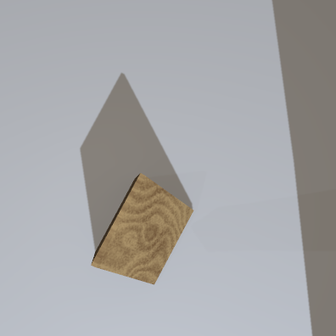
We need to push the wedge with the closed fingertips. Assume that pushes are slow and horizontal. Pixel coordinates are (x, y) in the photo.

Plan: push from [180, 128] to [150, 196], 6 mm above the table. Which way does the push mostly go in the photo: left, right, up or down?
down

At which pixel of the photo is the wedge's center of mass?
[137, 228]

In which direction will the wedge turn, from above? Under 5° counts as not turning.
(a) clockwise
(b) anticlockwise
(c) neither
c
